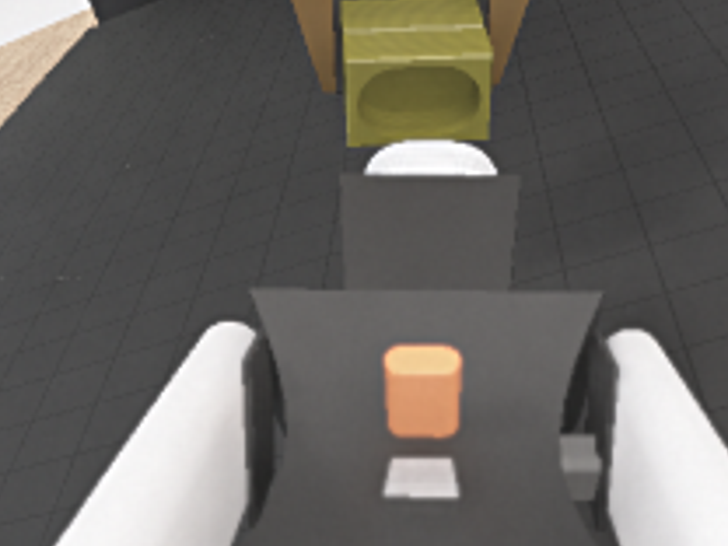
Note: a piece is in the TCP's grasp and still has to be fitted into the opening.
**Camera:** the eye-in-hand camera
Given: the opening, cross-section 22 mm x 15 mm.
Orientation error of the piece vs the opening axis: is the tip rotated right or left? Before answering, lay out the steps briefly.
Tip at [430, 174]
50 mm back along its center line: [424, 430]
If it were straight, that would be at [475, 416]
The difference has a component of 52.5 px left
At about 7.9 px/mm, that's 52.5 / 7.9 = 6.6 mm
Its rear end leans asin(6.6 / 50) = 8° that way, so its tip points right
So: Right

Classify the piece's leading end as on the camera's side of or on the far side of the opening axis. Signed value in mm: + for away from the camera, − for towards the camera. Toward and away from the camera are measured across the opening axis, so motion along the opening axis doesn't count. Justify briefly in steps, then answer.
Tip at [430, 174], opening at [419, 102]
Gap along the axis ≈ 22.7 mm
Pushed straight in, it lands at [416, 96]
Its miss has a component of 6.3 px towards the camera
Scale that way ≈ 4.69 px/mm
Offset = 6.3 / 4.69 = 1.3 mm
So: -1.3

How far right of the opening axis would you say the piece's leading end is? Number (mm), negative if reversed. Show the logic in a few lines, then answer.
Tip at [430, 174], opening at [419, 102]
Gap along the axis ≈ 22.7 mm
Pushed straight in, it lands at [416, 96]
Its miss has a component of 1.7 px left
Scale that way ≈ 5.68 px/mm
Offset = 1.7 / 5.68 = 0.3 mm
So: -0.3
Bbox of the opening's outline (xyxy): [357, 65, 480, 137]
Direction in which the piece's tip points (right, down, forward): [0.01, -0.73, 0.68]
